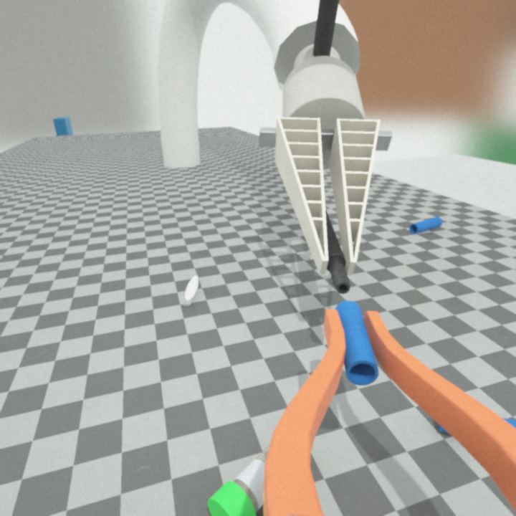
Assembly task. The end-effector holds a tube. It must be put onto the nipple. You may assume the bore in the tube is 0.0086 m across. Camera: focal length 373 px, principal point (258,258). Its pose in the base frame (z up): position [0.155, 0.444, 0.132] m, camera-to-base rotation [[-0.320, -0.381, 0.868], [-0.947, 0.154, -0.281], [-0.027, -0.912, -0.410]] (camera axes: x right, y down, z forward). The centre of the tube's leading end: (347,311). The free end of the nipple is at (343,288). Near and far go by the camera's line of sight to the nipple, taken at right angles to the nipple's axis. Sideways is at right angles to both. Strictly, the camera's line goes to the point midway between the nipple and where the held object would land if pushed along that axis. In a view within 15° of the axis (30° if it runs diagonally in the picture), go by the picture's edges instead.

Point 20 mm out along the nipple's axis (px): (351,312)
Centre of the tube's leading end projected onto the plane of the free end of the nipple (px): (341,290)
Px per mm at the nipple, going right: 2.2
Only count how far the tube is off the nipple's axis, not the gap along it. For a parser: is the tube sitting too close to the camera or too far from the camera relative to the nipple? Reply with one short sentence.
It is too far from the camera.
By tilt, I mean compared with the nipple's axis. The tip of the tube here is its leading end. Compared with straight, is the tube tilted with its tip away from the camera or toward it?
It's tilted with its tip away from the camera.
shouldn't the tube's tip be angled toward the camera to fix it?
yes
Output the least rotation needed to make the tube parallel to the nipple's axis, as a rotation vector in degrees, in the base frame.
[-1, -1, 3]
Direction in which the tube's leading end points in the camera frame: [0.09, -0.41, 0.91]
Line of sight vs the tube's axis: 33.2°
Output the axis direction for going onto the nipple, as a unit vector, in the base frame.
[0.93, -0.36, 0.02]
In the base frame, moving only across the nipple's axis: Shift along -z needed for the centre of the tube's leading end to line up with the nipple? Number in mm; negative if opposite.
-1.4
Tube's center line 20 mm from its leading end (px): (354,339)
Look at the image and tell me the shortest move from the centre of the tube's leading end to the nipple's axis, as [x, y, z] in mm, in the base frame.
[-0.4, -0.8, 1.4]
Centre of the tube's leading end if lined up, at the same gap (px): (349,308)
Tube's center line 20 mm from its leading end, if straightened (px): (356,340)
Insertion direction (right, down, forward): [0.04, -0.43, 0.90]
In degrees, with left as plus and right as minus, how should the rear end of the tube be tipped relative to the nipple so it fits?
-2.0°
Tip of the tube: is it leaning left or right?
Right.
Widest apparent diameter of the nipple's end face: 14 px
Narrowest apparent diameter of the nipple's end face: 12 px
